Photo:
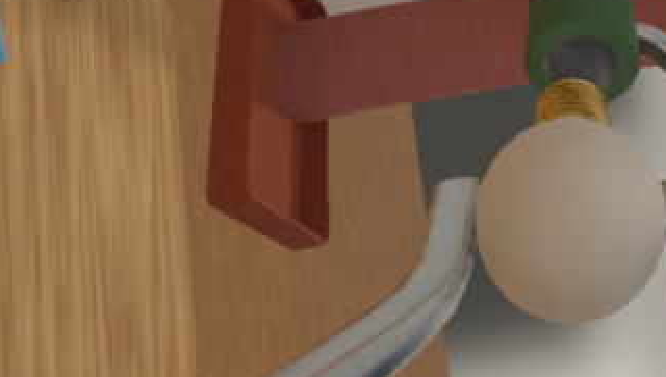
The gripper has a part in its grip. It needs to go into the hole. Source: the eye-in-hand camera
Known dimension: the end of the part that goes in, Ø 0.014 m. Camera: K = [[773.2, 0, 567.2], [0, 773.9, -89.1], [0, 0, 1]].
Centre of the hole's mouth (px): (582, 66)
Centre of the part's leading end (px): (572, 109)
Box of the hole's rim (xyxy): [544, 36, 619, 93]
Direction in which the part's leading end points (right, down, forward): [0.01, -0.28, 0.96]
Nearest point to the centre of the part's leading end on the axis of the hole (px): (583, 111)
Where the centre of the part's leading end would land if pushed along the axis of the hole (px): (572, 63)
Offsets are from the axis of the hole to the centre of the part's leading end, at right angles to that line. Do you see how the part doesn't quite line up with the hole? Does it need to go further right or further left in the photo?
It needs to go further right.
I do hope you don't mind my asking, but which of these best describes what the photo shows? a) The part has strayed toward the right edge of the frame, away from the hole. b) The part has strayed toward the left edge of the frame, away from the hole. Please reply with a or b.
b
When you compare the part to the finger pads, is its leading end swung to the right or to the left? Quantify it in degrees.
0 degrees
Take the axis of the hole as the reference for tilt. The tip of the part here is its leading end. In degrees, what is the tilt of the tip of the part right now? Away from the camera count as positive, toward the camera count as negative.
+15°
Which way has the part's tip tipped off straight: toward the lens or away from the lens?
Away from the lens, by 15°.
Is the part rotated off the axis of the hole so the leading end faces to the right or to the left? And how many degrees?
0 degrees
